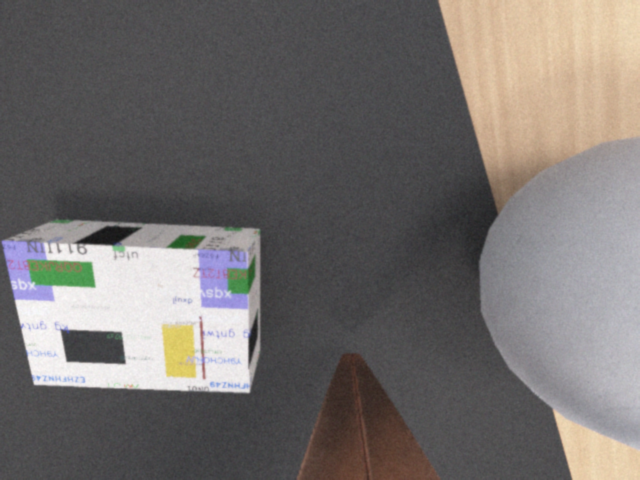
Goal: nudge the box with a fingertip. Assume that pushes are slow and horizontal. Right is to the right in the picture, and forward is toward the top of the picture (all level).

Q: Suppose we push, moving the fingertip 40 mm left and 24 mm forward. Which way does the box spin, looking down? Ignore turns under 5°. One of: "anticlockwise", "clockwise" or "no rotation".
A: anticlockwise

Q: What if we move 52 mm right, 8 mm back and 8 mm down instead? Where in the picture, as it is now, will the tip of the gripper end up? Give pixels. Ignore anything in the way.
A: [501, 364]

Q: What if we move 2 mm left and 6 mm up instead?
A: [346, 372]

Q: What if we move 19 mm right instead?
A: [411, 359]
